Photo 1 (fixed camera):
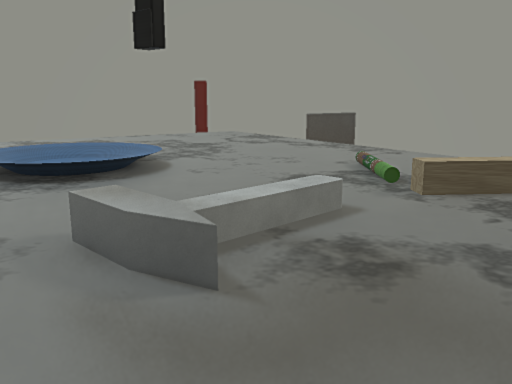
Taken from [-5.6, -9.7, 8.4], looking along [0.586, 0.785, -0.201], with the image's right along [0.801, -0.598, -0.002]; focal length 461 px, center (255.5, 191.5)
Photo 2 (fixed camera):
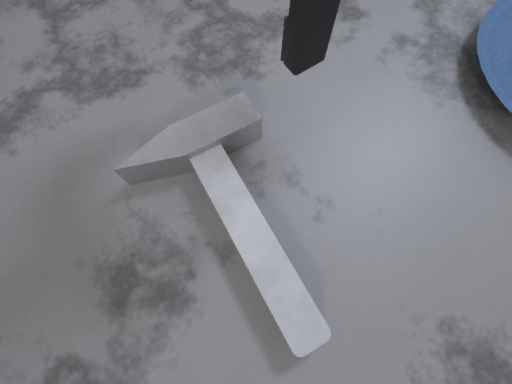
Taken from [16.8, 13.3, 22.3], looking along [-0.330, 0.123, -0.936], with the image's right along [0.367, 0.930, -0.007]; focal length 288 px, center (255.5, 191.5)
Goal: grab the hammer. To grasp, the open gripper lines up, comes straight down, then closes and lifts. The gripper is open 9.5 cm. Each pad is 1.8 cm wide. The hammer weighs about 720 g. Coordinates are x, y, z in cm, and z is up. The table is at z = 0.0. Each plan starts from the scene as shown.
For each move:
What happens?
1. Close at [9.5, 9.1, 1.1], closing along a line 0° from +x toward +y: A finger hits the hammer on the way in.
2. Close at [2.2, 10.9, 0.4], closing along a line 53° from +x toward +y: A finger hits the hammer on the way in.
